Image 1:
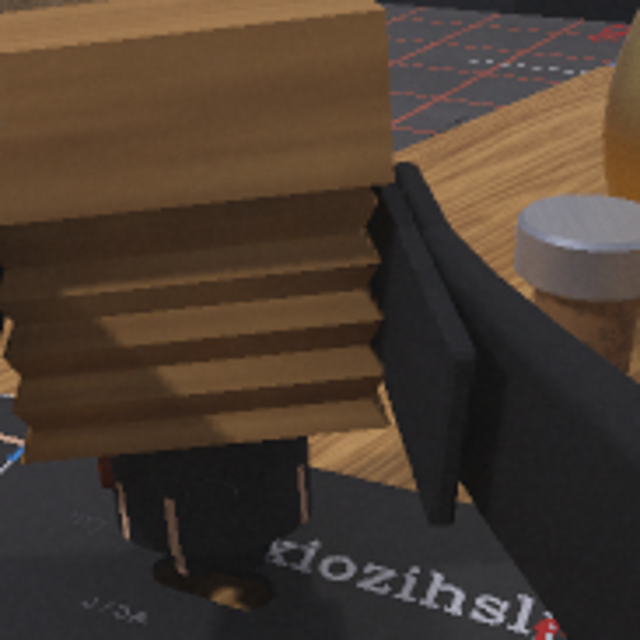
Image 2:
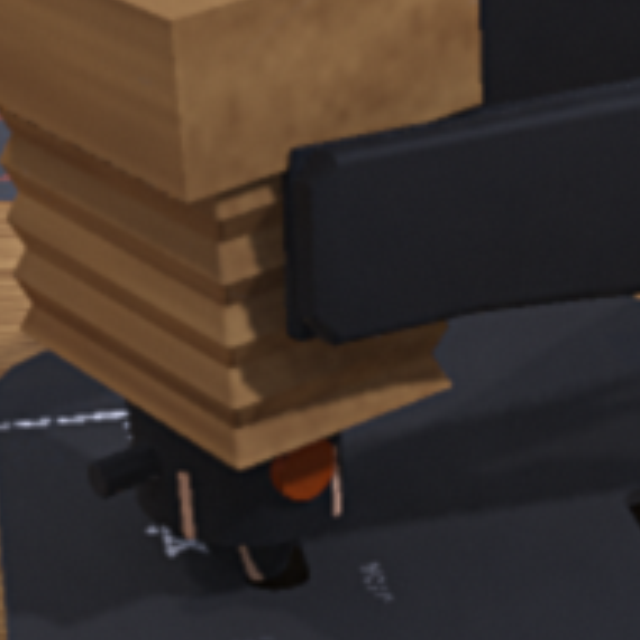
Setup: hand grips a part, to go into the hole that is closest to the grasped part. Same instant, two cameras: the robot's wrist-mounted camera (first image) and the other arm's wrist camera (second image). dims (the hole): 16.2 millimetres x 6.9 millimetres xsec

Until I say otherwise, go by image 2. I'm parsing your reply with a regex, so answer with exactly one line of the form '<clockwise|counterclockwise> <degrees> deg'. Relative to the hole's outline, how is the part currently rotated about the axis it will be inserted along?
counterclockwise 28 deg
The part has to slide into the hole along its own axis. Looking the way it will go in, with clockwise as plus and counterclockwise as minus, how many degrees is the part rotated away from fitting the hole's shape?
-28°
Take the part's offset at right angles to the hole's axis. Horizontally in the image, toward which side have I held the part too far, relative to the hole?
The left.
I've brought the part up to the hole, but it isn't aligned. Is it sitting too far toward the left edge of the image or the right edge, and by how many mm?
The left edge, 2.9 mm
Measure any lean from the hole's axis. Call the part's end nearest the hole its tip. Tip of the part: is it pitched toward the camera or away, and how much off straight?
Away, 5°
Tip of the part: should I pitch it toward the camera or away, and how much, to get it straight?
Toward, 5°
